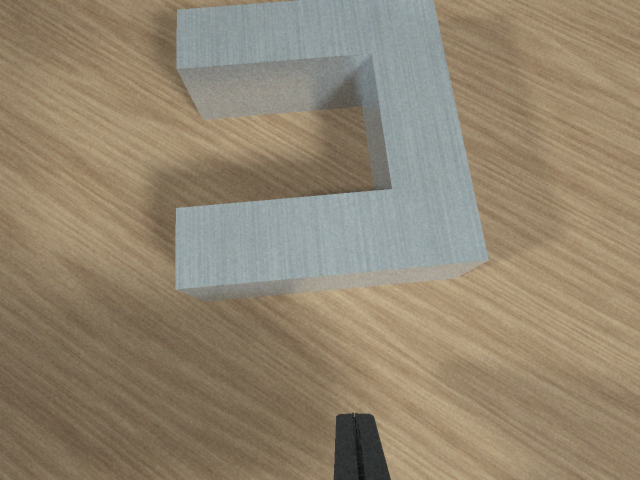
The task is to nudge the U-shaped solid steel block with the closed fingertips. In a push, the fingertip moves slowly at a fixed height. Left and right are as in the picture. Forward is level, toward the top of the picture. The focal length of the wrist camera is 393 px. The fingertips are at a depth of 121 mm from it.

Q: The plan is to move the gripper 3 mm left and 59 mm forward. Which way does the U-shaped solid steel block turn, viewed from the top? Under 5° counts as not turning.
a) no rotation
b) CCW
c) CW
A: a

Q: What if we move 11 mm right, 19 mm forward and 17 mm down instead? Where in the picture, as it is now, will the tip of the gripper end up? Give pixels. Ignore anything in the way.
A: (378, 353)

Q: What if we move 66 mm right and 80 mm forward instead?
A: (530, 179)

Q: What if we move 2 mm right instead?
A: (361, 418)

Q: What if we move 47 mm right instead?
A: (506, 418)

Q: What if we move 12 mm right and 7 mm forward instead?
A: (390, 392)
